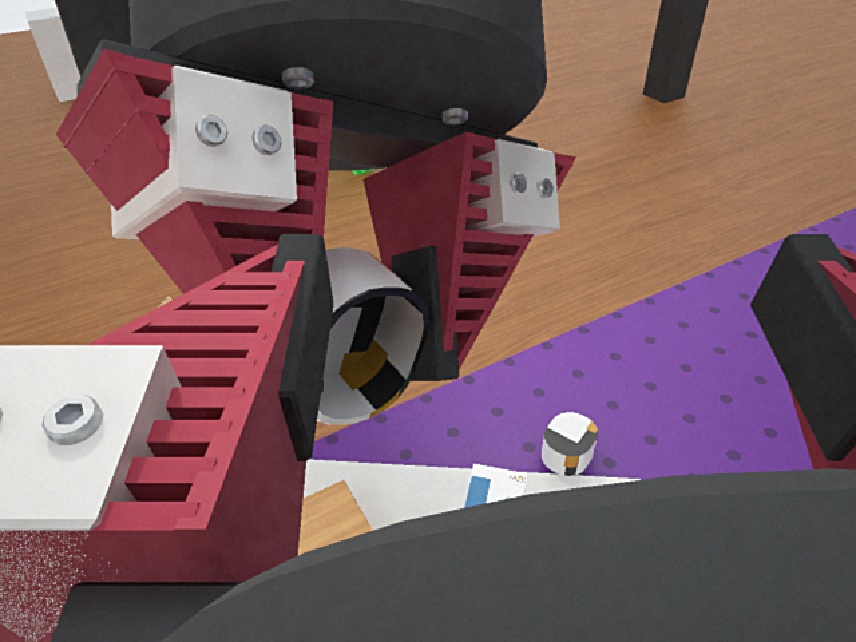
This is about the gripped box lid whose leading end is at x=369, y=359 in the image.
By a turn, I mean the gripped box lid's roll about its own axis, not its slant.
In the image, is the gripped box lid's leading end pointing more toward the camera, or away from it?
Toward
